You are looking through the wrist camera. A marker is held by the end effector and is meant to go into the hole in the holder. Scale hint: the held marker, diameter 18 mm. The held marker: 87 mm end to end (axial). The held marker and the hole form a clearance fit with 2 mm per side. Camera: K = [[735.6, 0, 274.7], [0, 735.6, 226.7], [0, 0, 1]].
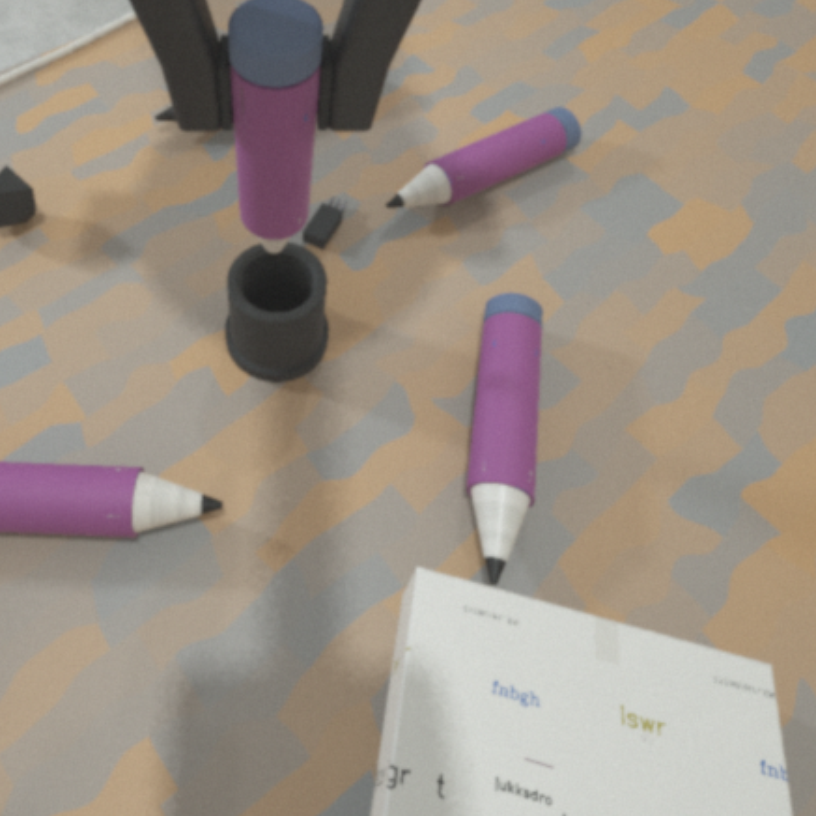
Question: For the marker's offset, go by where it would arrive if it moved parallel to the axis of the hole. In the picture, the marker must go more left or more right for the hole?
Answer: More right
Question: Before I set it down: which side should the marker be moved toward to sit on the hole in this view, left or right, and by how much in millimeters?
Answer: Right, 0.9 millimeters
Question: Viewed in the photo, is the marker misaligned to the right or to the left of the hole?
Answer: Left
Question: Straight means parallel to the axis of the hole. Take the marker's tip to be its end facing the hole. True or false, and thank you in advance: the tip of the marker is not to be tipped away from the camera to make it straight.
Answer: True
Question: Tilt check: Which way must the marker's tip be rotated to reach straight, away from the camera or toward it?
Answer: The tip must be rotated 7° toward the camera.
